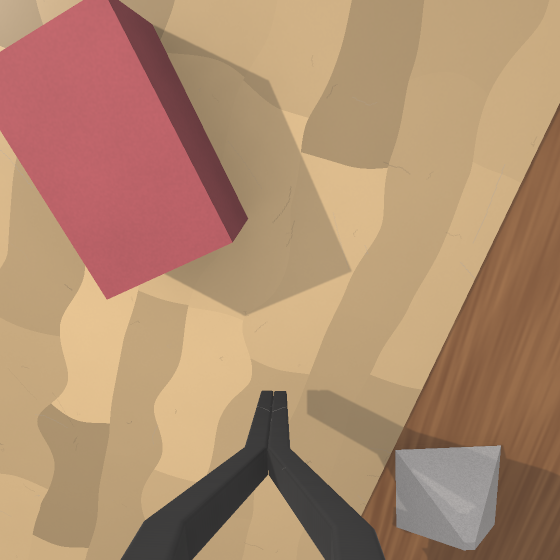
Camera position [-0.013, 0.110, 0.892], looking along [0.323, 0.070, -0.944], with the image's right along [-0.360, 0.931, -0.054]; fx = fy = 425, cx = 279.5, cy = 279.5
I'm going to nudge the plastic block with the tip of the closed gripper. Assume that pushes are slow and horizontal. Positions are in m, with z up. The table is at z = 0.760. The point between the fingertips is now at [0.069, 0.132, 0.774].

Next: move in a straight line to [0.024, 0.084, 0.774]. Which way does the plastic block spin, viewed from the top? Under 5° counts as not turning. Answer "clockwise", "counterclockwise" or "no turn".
no turn

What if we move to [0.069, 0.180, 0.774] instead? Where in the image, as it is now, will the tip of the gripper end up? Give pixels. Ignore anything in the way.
[405, 451]

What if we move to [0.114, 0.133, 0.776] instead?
[231, 507]
